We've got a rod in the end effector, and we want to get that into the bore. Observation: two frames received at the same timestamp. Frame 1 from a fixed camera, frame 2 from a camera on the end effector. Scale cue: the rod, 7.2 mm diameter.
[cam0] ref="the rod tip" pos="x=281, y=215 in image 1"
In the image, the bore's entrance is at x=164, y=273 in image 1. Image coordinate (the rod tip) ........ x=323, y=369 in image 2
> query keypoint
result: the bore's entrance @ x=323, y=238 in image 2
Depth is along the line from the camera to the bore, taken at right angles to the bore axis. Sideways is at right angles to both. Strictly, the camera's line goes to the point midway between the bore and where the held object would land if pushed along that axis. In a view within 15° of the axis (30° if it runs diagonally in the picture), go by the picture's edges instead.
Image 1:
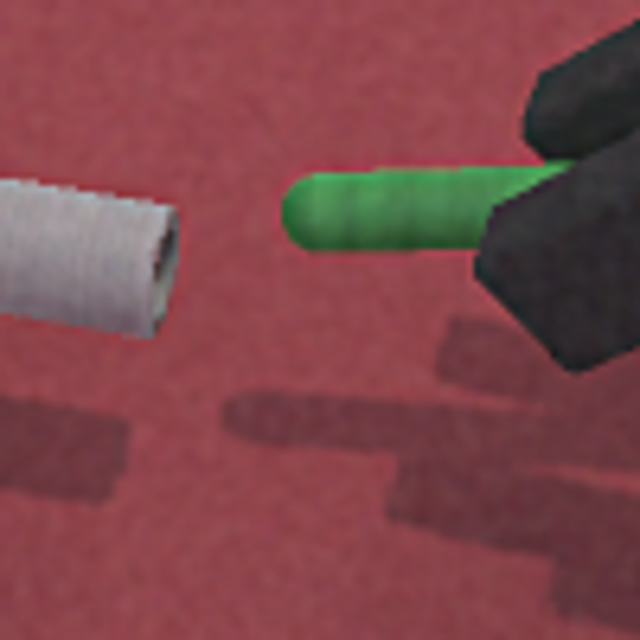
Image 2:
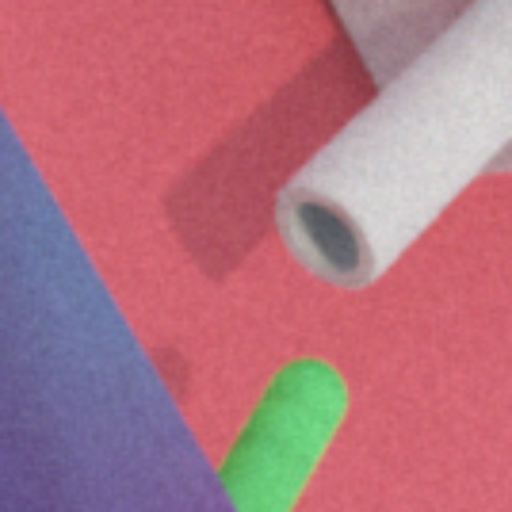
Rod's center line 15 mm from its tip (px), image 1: x=450, y=209
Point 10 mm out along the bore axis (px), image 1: x=275, y=292
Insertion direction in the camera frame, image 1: [-0.96, -0.17, 0.22]
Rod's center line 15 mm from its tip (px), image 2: x=250, y=495
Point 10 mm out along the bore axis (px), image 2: x=257, y=304
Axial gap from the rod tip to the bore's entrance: 8.5 mm
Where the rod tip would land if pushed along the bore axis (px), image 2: x=376, y=312
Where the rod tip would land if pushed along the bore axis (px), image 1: x=188, y=199
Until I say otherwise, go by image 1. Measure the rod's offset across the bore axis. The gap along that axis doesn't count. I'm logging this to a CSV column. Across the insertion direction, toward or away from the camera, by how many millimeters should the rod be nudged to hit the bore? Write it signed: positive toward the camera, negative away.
5.3
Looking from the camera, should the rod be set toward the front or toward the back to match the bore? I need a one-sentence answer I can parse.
It should be set toward the front.
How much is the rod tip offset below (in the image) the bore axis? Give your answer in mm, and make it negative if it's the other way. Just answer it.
-6.9
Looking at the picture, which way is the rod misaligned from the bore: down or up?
Up
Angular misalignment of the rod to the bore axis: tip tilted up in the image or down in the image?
Down
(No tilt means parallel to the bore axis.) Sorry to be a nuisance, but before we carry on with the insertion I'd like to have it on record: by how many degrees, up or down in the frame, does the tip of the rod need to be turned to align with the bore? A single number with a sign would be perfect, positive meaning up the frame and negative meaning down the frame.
+11.4°
